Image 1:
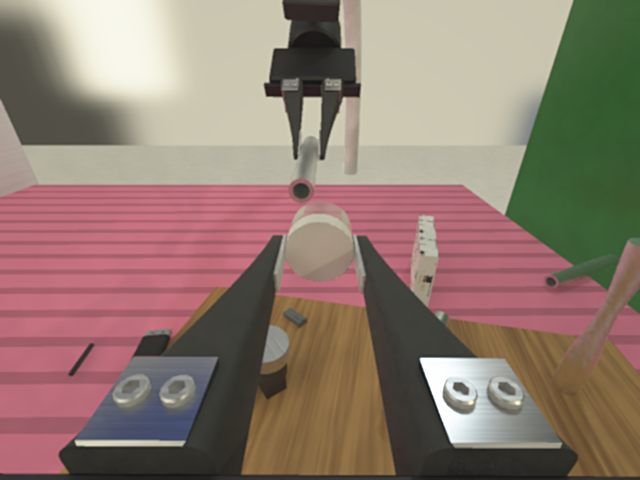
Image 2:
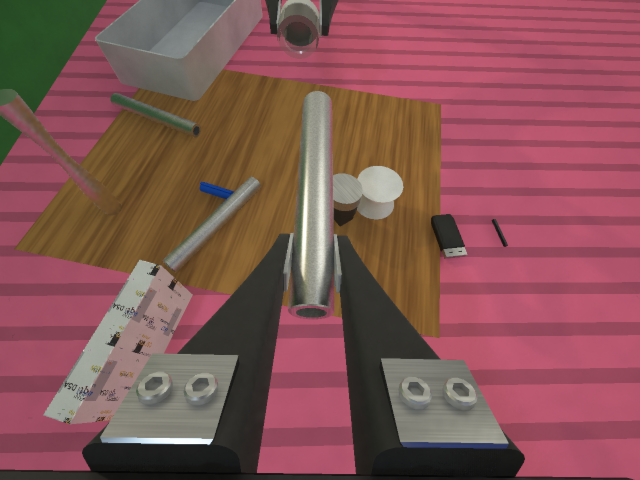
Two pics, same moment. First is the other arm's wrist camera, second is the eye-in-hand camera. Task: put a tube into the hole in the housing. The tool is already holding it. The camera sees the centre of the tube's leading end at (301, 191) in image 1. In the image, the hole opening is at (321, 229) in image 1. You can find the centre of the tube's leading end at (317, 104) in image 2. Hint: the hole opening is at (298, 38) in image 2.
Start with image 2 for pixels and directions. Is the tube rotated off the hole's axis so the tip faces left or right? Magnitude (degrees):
1° left
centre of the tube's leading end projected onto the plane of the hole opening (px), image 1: (288, 231)
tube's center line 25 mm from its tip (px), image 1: (303, 178)
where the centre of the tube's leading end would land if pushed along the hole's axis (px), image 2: (321, 41)
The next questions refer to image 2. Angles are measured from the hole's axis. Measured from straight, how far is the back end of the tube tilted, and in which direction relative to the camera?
5°, toward the camera
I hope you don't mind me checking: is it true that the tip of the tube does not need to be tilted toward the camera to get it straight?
No
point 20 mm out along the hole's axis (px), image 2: (296, 55)
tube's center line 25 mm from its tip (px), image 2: (316, 131)
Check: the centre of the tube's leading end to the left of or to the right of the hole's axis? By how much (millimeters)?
17 mm right
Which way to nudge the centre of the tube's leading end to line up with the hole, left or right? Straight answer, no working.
left
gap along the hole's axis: 67 mm
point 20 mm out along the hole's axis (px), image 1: (322, 214)
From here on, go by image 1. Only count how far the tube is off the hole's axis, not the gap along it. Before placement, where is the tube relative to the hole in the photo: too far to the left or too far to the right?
It's too far to the left.
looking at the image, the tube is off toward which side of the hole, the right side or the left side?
the left side
